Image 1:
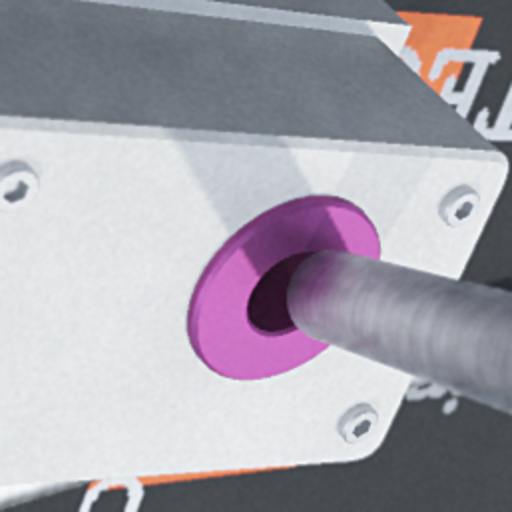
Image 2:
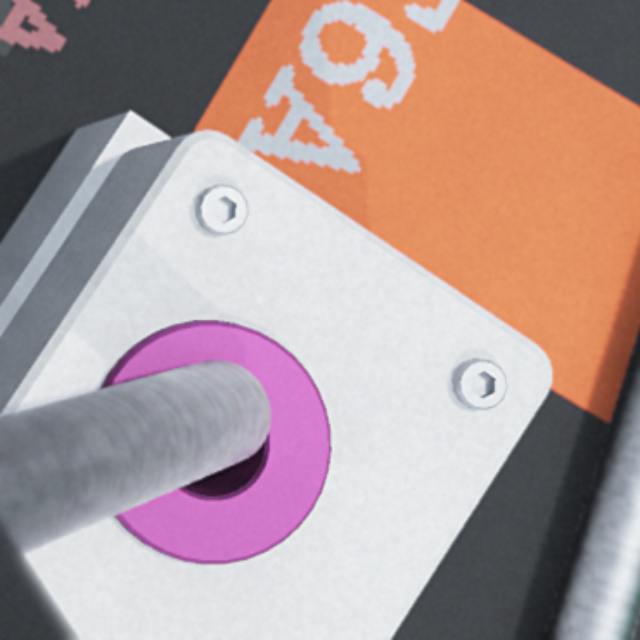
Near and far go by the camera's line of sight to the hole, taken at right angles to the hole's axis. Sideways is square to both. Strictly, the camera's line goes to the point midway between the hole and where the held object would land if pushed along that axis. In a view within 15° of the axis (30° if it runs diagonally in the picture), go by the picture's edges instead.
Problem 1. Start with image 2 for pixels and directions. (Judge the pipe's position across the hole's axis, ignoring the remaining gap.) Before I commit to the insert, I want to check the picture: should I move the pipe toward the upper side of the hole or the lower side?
Move it toward the lower side in the picture.
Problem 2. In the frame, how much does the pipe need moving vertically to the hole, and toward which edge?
2.5 mm, toward the bottom edge
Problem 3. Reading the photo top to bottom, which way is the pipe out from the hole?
Toward the top
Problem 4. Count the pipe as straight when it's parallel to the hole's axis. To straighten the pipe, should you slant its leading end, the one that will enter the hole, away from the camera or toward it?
toward
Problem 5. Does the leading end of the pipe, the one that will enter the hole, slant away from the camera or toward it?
away
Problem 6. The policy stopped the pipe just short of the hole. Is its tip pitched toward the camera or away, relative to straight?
Its tip is pitched away from the camera.
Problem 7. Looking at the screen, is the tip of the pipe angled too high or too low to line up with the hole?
Too high
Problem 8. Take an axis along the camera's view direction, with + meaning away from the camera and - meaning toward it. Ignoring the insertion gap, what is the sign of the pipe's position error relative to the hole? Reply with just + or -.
-
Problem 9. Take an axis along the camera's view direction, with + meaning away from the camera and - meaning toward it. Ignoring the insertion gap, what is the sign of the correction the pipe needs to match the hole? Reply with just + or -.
+
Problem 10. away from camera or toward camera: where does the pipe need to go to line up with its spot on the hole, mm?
away from camera, 1.0 mm
